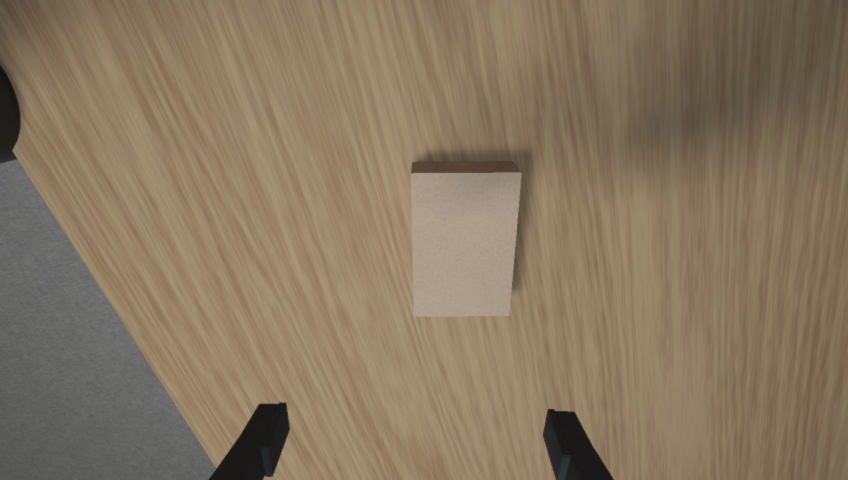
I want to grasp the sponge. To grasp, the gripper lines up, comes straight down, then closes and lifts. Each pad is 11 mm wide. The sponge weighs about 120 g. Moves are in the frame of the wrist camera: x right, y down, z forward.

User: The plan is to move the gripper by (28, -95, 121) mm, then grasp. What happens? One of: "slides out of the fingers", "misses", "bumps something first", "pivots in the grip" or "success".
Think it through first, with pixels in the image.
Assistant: Open fingertips: (403, 166) and (534, 169)
Their height above the table: 13 mm
Way in: clear.
The fingers overlap it by 13 mm from their tips.
Width at the pads: 60 mm
Once gripped, the pads press on it head-on.
Weight: about 120 g
Center of mass: (462, 240), 46 mm horizontally from the middle of where it's gripped
The pads can hold that.
Answer: success

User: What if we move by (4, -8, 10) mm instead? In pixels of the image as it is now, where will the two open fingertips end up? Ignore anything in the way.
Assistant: (310, 377) and (548, 383)

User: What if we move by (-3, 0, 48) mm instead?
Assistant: (318, 366) and (504, 371)
